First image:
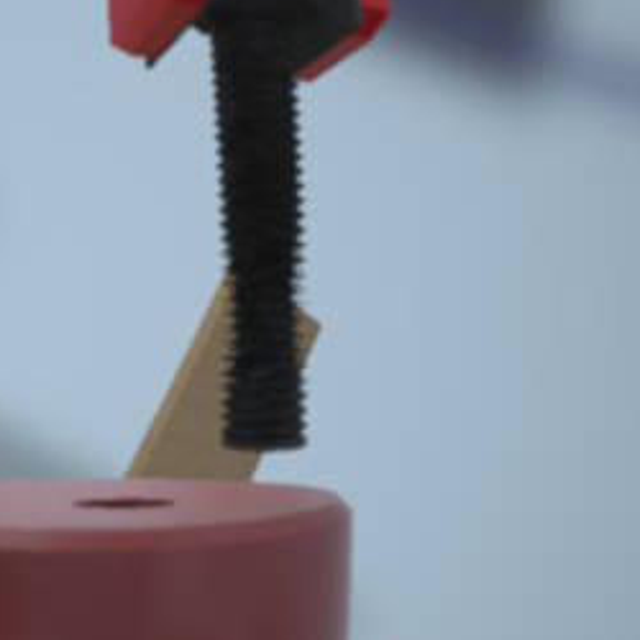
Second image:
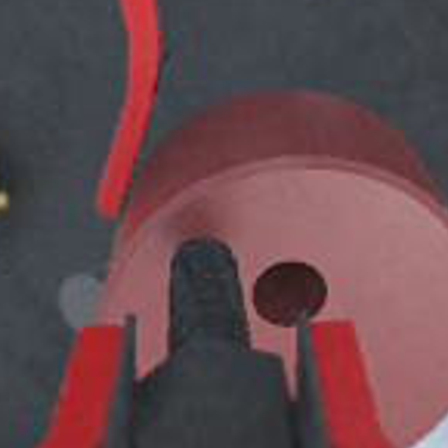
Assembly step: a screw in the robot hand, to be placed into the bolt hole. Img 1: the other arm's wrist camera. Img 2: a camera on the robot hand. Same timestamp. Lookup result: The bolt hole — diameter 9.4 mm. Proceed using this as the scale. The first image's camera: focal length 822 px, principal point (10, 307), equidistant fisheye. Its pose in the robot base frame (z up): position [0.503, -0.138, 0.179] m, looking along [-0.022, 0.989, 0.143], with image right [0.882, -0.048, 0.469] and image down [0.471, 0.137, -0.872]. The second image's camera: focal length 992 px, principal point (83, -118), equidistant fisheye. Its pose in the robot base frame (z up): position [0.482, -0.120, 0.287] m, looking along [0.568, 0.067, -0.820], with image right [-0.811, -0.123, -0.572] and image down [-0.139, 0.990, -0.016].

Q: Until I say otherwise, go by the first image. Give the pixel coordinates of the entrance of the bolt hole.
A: (124, 503)

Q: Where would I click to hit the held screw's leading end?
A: (263, 445)

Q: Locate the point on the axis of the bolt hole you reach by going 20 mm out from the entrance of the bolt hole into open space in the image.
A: (122, 282)

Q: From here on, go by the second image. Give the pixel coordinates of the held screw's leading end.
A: (203, 266)

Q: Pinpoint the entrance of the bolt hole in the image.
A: (289, 294)

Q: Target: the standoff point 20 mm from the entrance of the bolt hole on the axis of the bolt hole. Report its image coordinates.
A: (302, 376)

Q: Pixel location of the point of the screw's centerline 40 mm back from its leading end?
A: (214, 418)

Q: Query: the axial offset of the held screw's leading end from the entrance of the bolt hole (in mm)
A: 5 mm

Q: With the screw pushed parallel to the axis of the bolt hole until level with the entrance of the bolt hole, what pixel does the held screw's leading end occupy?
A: (203, 249)

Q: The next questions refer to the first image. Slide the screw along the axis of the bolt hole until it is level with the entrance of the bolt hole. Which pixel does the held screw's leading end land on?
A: (263, 503)

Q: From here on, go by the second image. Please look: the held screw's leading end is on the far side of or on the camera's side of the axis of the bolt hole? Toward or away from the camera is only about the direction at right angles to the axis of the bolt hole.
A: Camera's side

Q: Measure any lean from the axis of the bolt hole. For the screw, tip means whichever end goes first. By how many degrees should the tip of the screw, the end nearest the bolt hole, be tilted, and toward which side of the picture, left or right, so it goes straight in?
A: 3° to the right

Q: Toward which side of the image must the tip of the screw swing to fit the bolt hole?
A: Right

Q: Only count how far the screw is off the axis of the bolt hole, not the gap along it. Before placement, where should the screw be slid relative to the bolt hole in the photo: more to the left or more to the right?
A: It should be slid more to the right.

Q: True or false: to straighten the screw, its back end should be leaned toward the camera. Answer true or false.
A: false

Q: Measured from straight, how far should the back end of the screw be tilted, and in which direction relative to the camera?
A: 7°, away from the camera
